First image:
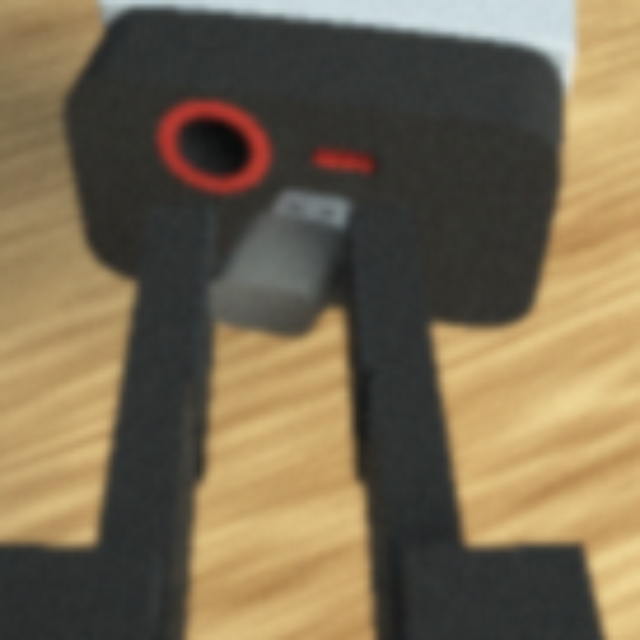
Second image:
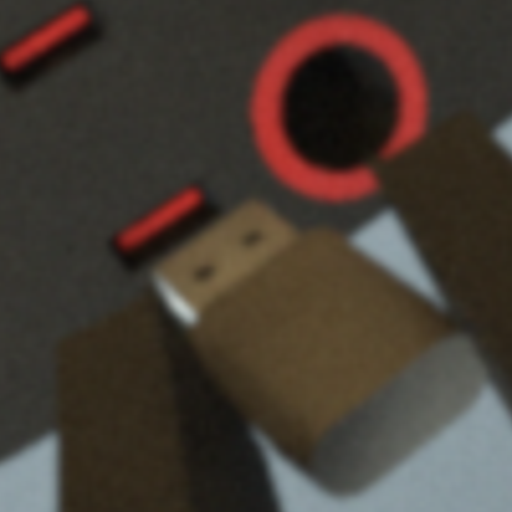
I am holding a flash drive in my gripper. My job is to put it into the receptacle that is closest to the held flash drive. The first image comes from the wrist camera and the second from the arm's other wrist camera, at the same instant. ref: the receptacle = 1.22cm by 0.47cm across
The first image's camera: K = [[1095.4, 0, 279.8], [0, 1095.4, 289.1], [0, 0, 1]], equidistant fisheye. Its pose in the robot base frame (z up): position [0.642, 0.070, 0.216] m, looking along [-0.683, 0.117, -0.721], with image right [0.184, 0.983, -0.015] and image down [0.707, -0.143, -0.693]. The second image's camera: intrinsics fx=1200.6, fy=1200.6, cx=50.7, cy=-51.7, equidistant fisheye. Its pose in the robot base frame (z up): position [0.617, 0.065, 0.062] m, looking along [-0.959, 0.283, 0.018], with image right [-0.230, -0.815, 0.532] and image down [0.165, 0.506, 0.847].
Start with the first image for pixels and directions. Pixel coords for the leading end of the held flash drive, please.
(318, 207)

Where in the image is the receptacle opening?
(342, 162)

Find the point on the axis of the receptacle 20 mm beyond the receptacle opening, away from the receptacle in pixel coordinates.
(322, 241)

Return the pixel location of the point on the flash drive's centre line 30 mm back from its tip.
(267, 297)

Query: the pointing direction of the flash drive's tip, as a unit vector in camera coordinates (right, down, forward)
[0.27, -0.48, 0.83]

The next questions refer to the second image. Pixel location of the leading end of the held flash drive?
(212, 250)

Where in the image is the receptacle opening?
(165, 226)

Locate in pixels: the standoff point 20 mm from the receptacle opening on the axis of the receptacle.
(208, 268)

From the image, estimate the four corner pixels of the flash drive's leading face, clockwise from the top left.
(150, 269), (253, 196), (272, 231), (171, 303)

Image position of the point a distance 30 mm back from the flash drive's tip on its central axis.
(378, 397)

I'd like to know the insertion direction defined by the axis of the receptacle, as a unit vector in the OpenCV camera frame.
[-0.10, 0.04, 0.99]

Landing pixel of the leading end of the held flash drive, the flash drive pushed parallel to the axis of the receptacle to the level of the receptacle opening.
(184, 224)

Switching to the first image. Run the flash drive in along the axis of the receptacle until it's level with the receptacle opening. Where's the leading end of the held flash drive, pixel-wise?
(332, 157)

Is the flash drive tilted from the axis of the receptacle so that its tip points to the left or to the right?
right

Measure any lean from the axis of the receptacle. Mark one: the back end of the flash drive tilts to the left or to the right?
left

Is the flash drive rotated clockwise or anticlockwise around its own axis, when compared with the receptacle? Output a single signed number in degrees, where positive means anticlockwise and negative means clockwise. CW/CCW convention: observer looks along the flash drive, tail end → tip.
0

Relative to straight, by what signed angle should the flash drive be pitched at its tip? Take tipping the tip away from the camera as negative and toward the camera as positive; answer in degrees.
+15°

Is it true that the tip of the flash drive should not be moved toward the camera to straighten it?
No

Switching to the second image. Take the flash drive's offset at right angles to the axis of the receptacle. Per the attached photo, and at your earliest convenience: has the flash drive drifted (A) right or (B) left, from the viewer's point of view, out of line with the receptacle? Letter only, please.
A

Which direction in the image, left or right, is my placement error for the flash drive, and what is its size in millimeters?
Right, 2.0 mm
